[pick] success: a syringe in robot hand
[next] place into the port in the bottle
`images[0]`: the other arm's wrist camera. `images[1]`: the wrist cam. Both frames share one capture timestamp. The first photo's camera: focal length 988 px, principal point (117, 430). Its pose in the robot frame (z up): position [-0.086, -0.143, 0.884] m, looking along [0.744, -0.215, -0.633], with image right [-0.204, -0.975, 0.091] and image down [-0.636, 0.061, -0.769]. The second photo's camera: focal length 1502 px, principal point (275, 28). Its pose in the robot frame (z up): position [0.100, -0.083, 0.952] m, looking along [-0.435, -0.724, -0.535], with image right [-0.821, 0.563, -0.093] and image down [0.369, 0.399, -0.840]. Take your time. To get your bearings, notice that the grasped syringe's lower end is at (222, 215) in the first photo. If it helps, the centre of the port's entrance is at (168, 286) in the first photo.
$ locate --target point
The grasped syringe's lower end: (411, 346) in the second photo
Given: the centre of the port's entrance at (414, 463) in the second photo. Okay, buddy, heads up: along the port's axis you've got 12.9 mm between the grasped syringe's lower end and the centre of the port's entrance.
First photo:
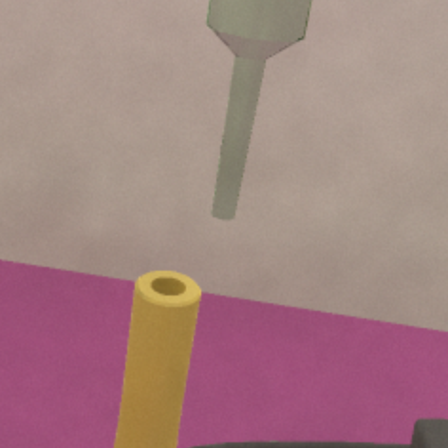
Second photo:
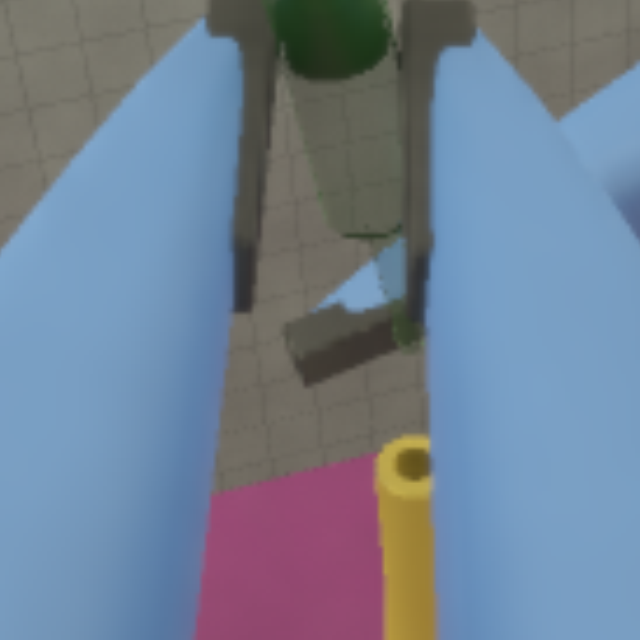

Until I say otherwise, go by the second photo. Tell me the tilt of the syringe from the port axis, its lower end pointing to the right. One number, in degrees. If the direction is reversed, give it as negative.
7

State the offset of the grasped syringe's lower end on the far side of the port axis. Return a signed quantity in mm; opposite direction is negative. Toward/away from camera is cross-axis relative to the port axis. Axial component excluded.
6.2

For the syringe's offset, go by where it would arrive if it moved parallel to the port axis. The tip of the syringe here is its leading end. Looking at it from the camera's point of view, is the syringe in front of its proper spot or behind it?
behind

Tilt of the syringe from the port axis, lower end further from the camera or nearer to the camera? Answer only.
Further

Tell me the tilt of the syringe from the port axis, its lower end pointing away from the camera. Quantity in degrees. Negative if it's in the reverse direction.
2
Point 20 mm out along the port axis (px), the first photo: (187, 150)
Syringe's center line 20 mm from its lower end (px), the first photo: (250, 54)
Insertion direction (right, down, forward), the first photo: [-0.09, 0.77, 0.63]
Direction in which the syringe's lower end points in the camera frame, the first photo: [-0.11, 0.84, 0.52]
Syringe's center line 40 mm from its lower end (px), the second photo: (344, 75)
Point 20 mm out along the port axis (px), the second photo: (406, 339)
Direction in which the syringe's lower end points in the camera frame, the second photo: [0.22, 0.80, 0.55]
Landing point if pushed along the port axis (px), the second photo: (416, 423)
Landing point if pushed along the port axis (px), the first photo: (208, 300)
